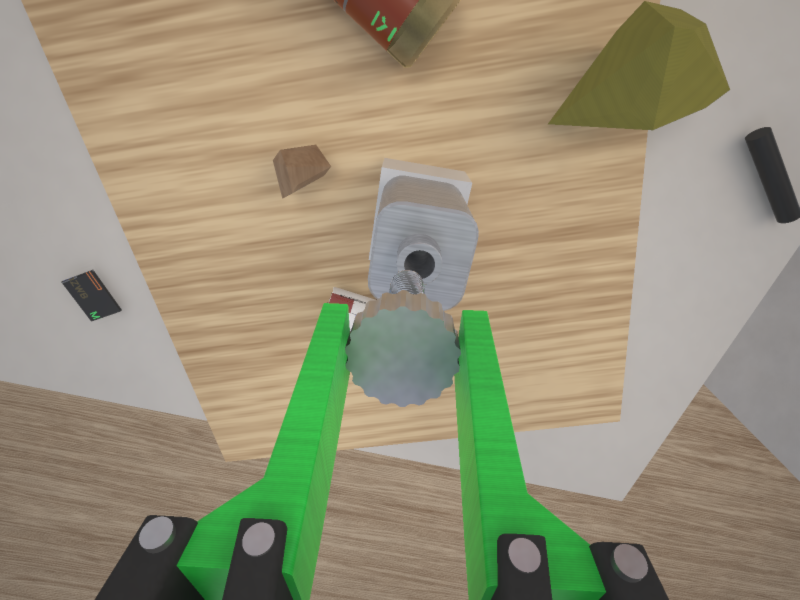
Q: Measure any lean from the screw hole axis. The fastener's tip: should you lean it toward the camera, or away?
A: toward
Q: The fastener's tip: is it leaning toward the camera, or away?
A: away
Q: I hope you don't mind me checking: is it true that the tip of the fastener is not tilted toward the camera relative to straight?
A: Yes
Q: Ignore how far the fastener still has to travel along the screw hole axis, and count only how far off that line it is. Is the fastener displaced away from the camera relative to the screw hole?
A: No
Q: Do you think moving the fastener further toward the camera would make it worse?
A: Yes
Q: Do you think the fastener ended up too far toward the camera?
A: Yes
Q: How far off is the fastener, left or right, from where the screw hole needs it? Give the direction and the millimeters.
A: 4.9 mm left
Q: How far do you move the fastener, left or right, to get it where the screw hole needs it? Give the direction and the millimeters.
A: 4.9 mm right
